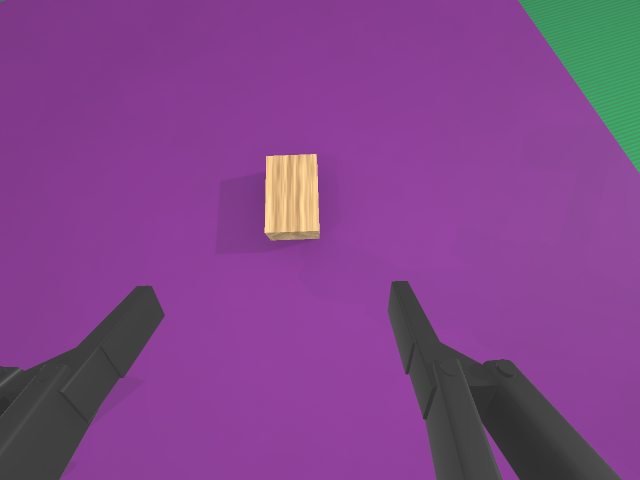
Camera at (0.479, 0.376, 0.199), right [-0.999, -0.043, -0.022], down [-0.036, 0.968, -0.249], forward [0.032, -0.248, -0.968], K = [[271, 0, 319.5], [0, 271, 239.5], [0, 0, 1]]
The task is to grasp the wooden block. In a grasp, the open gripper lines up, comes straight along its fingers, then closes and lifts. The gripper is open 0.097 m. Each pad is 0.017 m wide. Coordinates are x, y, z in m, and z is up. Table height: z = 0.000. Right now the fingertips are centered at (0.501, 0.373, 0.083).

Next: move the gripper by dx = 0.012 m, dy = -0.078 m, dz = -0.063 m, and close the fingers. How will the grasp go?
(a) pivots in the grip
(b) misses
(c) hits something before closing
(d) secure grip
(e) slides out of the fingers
d

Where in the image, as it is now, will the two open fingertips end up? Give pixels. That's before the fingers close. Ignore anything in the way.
(215, 192) and (349, 188)
